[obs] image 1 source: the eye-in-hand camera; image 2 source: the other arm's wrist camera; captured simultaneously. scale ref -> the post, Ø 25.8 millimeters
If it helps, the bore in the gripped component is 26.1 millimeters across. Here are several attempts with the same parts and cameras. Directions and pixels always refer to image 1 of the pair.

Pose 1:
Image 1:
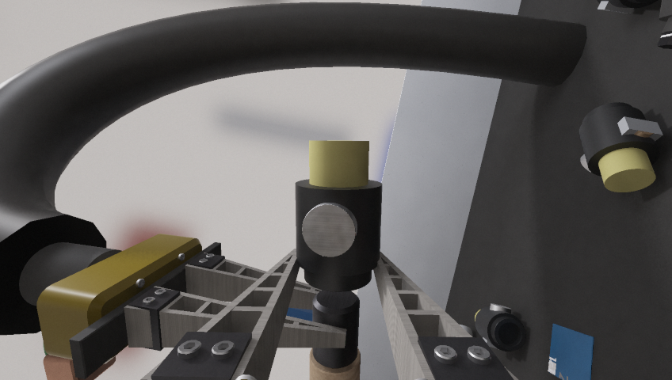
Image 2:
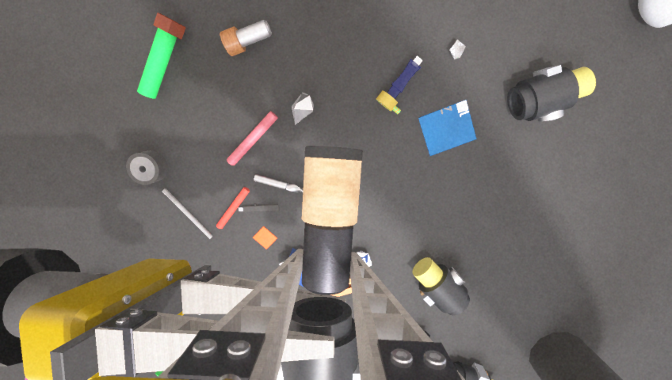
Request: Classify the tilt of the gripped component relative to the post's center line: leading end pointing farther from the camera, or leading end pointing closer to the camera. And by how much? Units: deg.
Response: 3° closer
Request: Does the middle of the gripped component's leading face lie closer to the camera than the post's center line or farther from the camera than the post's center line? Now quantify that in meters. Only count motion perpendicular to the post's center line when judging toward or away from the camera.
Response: 0.0023 m closer
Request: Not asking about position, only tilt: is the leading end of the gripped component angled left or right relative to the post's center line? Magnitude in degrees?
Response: 1° right
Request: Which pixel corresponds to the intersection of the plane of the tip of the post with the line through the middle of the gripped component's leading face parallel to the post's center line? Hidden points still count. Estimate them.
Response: (337, 299)
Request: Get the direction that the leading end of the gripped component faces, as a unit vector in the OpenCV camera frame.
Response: [-0.01, 0.98, 0.18]

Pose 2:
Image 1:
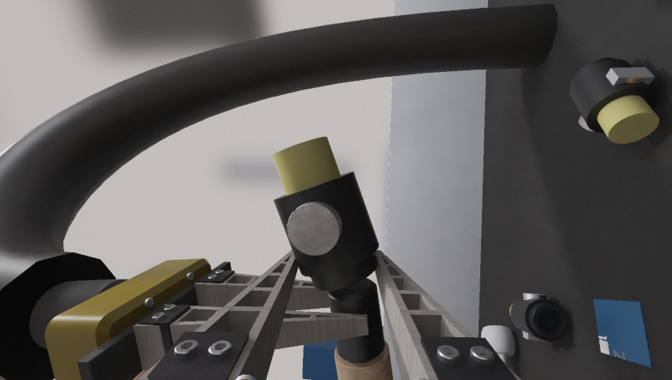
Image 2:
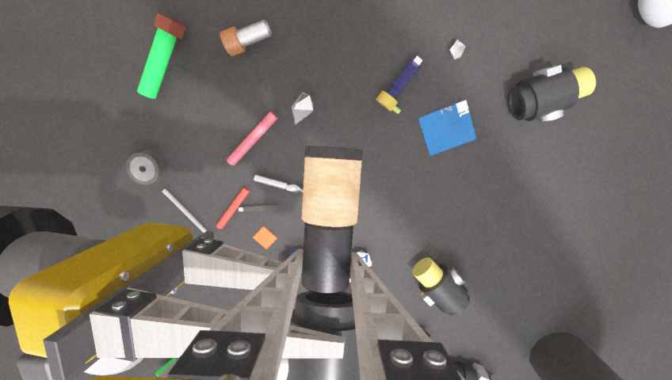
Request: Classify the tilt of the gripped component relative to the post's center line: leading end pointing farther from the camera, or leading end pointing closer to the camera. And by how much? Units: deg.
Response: 2° closer
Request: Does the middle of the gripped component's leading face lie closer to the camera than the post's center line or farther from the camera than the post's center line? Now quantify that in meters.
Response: 0.0033 m farther
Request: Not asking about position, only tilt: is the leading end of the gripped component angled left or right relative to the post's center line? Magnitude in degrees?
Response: 11° right
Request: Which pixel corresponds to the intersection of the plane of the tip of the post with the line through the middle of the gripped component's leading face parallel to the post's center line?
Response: (347, 283)
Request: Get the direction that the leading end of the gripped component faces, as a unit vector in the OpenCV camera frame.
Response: [0.33, 0.94, 0.09]

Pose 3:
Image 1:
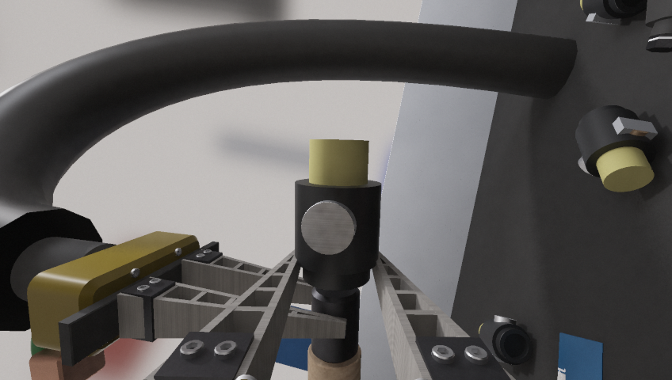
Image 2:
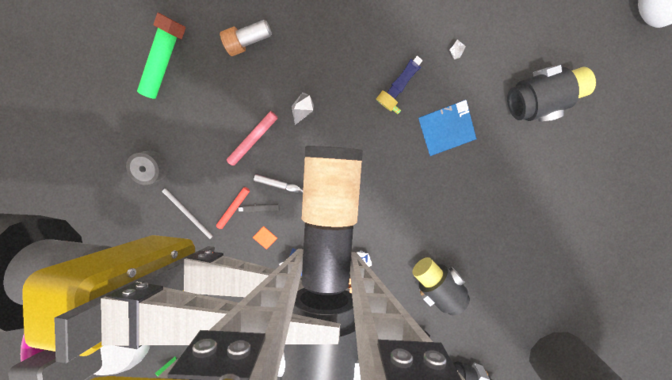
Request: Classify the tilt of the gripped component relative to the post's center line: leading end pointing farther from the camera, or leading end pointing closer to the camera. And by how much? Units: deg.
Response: 0°
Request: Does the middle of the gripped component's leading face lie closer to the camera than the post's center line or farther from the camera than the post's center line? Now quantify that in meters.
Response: 0.0000 m
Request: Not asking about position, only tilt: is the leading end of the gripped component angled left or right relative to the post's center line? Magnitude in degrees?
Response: 0°
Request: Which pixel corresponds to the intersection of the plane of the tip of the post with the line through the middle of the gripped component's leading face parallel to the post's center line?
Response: (336, 287)
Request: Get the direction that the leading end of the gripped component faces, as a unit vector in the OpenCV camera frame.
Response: [-0.02, 0.99, 0.15]

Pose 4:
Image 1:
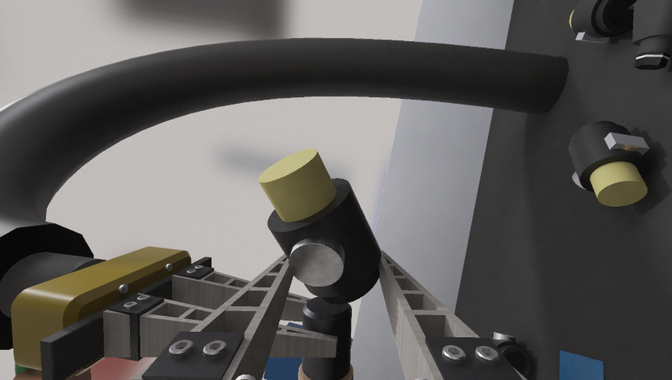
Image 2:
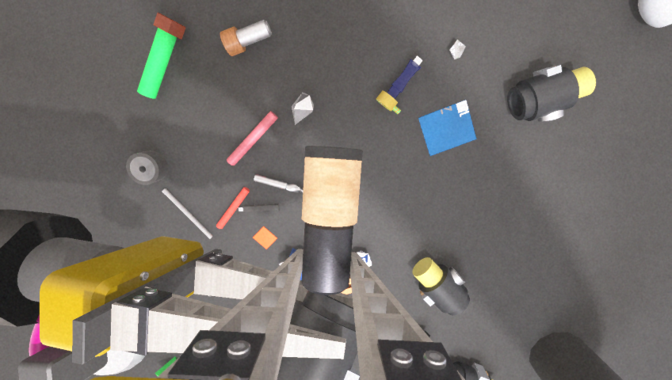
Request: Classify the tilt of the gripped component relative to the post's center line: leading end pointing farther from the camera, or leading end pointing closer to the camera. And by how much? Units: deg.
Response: 20° farther
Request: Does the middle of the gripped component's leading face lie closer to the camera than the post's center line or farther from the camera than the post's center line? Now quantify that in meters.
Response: 0.0057 m farther
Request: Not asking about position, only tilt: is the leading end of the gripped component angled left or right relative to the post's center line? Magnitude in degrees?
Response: 25° right
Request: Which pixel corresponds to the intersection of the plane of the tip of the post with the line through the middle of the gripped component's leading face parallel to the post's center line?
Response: (348, 300)
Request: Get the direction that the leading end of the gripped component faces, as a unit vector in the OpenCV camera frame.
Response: [0.41, 0.82, 0.40]

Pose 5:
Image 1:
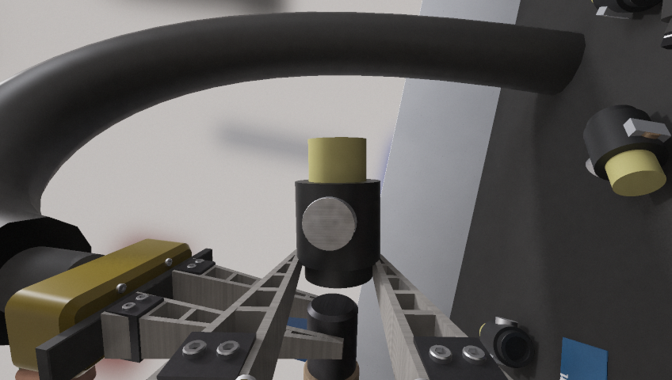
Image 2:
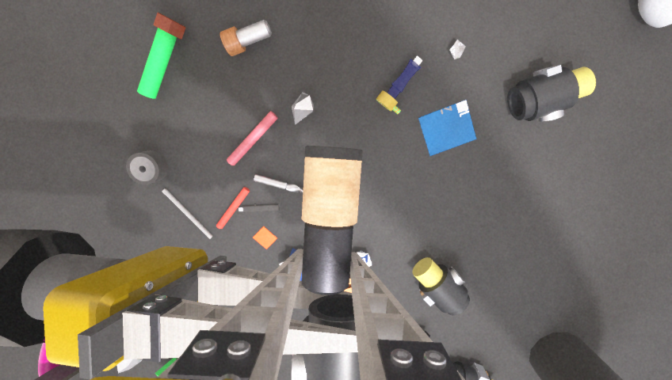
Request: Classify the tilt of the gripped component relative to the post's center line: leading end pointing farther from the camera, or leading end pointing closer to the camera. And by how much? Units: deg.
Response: 4° closer
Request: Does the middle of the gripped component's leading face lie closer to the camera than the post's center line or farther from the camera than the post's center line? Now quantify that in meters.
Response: 0.0089 m farther
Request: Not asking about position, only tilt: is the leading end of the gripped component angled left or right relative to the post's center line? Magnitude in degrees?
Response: 2° right
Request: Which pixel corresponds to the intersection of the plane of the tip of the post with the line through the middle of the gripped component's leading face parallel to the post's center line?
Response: (338, 295)
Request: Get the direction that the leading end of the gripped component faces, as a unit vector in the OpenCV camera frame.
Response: [0.01, 0.99, 0.11]

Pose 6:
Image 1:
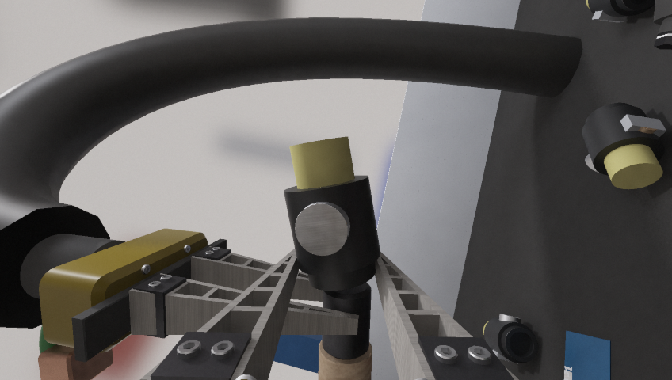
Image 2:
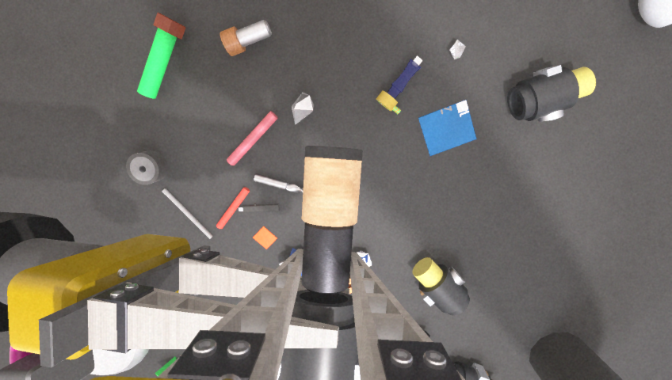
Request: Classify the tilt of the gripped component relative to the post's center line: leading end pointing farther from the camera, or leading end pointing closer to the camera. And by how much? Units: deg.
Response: 0°
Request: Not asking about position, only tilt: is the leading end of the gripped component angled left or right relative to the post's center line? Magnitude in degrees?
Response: 11° right
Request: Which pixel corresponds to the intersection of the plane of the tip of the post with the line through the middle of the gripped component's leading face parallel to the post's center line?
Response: (342, 284)
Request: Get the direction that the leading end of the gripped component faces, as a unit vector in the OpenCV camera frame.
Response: [0.17, 0.98, 0.14]
